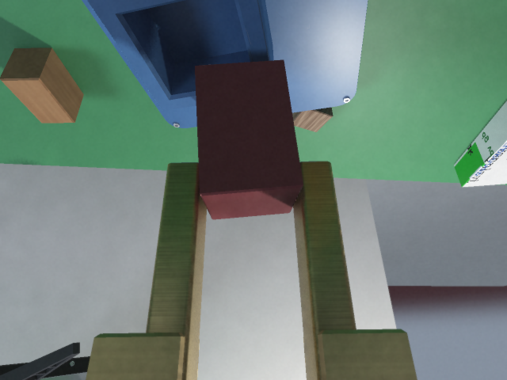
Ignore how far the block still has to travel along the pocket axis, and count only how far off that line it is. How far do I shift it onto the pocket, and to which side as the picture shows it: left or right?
19 mm to the left

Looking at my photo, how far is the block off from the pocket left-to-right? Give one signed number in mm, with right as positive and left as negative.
+19 mm

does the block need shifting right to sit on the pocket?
no

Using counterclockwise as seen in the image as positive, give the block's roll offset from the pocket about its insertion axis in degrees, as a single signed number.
-12

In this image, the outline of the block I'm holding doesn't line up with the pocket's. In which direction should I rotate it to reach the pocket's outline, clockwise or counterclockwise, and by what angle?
Counterclockwise, 12°.

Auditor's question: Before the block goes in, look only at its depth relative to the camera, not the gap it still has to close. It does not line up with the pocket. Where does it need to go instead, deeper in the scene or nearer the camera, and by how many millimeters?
Nearer the camera, 13 mm

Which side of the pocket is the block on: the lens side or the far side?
the far side

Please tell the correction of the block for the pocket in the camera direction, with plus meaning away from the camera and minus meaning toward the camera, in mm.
-13 mm

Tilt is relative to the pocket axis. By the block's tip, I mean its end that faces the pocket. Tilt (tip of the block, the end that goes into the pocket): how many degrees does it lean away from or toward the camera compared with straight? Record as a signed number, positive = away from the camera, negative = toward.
-7°

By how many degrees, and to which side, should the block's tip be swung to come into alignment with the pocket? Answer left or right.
6 degrees, right

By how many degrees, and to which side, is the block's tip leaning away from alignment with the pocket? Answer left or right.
6 degrees, left
